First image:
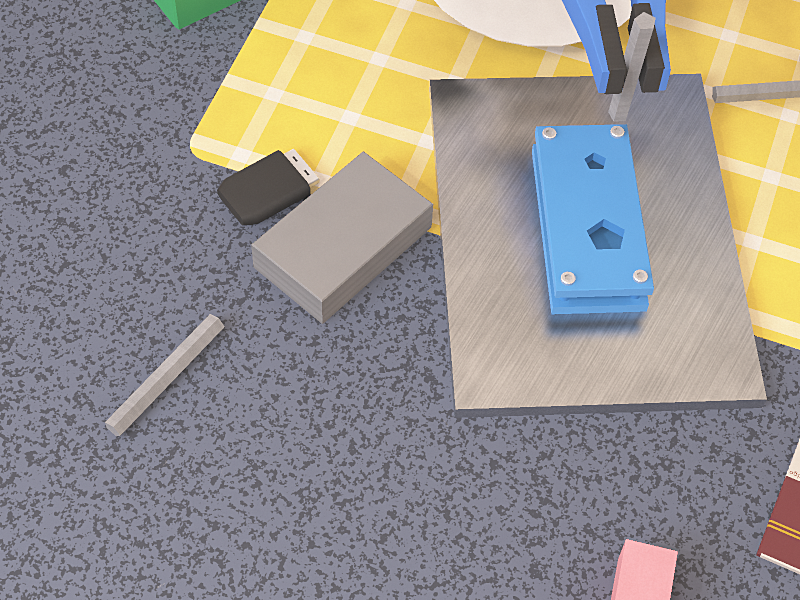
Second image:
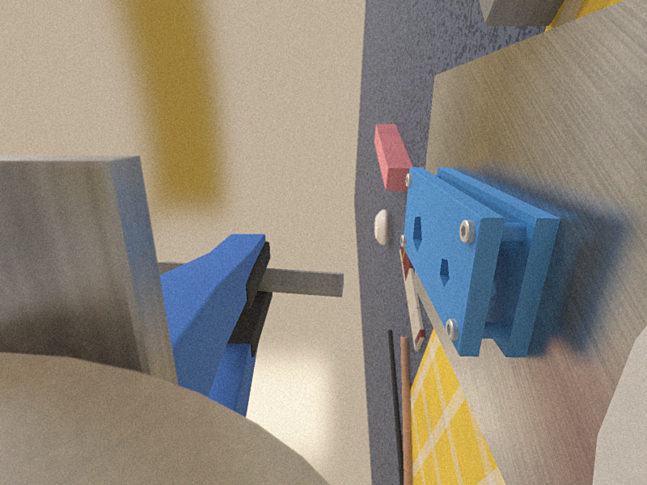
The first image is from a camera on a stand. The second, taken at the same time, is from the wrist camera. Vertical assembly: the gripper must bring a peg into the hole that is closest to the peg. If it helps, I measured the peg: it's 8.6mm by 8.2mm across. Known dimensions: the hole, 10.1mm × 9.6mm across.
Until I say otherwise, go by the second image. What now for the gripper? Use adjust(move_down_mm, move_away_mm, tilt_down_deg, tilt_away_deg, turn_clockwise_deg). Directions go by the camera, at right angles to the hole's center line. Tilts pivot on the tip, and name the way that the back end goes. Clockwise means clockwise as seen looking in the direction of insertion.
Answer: adjust(-4.7, -2.5, 3, -6, 2)
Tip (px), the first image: x=618, y=114
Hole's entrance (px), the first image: x=595, y=161
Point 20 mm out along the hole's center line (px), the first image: x=601, y=134
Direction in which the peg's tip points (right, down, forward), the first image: [-0.03, 0.43, 0.90]
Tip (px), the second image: x=342, y=284
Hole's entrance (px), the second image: x=444, y=271
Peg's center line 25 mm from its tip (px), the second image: x=272, y=279
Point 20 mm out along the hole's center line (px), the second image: x=384, y=271
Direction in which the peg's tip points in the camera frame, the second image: [0.99, 0.05, -0.13]
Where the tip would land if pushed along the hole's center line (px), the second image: x=442, y=285
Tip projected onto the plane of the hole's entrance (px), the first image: x=607, y=161
